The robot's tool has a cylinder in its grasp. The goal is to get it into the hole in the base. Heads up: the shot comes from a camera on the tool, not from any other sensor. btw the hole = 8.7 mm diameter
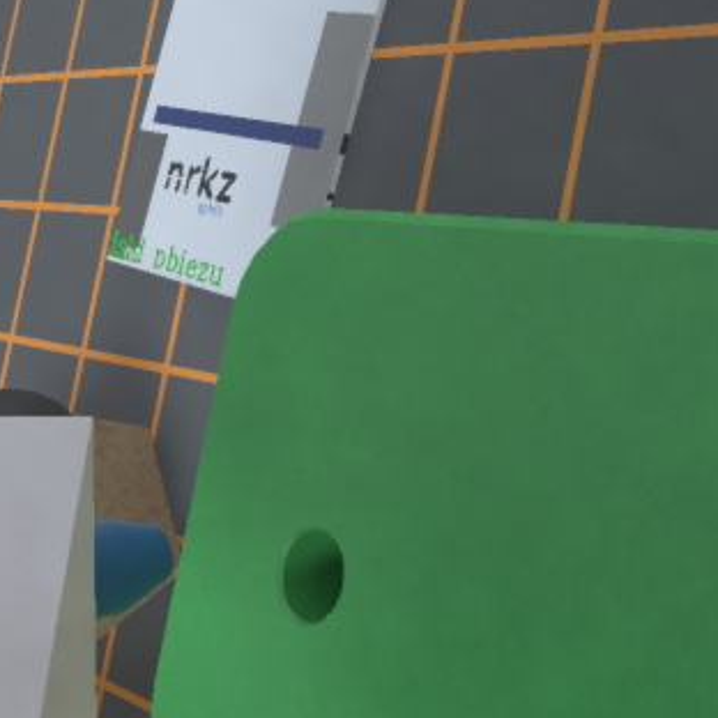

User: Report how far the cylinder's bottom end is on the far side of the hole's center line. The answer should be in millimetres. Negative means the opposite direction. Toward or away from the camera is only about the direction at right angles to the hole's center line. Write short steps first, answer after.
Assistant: Tip at (156, 552), hole at (309, 575)
Gap along the axis ≈ 16.0 mm
Pushed straight in, it lands at (288, 569)
Its miss has a component of 21.7 px away from the camera
Scale that way ≈ 6.94 px/mm
Offset = 21.7 / 6.94 = 3.1 mm
Answer: 3.1

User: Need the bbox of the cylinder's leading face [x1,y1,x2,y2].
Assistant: [139, 524, 173, 581]

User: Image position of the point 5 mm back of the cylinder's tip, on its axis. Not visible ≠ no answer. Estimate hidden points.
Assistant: (110, 566)

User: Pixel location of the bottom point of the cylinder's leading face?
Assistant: (160, 581)

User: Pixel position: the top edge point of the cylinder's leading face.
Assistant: (151, 524)

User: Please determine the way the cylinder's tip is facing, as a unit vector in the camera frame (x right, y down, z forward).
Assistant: [0.80, -0.13, 0.59]

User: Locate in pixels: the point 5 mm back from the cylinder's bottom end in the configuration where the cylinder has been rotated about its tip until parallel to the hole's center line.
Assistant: (111, 547)

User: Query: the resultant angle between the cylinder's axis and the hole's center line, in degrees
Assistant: 19
